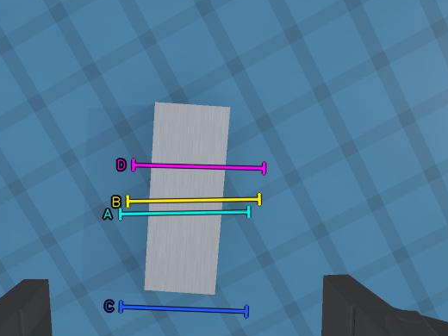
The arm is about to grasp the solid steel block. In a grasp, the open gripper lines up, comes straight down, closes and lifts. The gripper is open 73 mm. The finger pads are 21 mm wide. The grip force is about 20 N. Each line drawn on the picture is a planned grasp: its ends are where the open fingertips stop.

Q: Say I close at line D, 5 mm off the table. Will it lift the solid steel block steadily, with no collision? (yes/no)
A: yes
